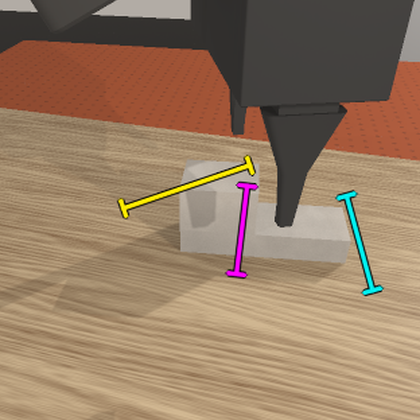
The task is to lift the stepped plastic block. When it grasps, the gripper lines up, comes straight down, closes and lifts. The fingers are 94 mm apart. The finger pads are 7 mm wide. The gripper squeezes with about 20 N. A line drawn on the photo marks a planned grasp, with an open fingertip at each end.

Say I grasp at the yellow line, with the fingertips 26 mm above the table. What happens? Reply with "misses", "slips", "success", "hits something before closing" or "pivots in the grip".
slips
